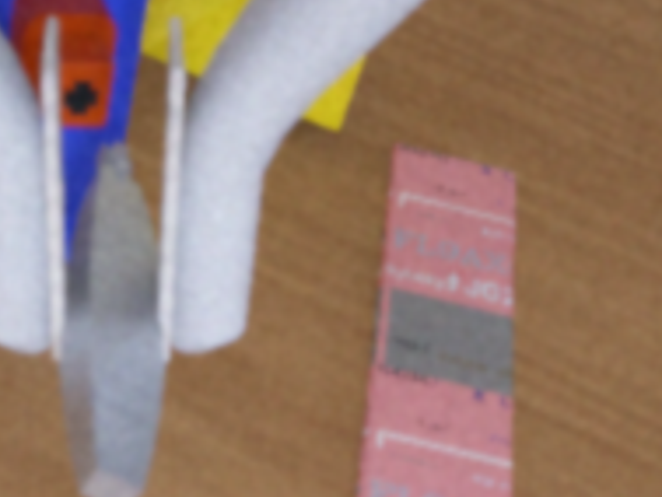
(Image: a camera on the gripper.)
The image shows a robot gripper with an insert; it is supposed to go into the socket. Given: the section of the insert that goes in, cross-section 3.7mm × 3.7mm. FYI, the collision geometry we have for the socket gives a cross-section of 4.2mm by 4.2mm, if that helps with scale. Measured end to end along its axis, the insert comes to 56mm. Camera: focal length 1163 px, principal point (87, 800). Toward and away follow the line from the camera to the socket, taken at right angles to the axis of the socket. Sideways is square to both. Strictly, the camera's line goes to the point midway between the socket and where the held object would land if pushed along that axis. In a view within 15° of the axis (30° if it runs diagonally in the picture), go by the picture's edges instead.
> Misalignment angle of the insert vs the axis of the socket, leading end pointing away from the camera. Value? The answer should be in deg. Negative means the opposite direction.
12

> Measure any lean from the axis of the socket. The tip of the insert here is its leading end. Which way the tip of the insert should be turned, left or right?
It should be turned to the left.

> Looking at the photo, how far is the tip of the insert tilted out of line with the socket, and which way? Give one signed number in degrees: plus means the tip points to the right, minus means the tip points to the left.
12°

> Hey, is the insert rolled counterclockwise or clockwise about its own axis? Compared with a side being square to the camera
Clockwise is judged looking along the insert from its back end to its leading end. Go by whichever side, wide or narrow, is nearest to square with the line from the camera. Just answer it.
Clockwise

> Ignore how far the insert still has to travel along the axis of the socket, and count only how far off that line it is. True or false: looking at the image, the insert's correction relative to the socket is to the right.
False

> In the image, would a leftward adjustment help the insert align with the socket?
Yes
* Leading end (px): (113, 157)

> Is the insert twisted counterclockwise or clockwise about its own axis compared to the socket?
Clockwise
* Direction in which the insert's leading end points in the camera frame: [0.02, -0.84, 0.55]

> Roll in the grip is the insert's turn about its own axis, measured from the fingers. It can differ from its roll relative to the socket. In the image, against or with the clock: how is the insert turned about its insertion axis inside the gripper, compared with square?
with the clock

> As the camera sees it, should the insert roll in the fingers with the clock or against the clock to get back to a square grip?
against the clock
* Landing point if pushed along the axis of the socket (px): (83, 82)
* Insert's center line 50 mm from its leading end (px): (111, 447)
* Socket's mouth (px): (80, 98)
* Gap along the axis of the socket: 14.4 mm
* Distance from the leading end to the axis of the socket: 1.8 mm
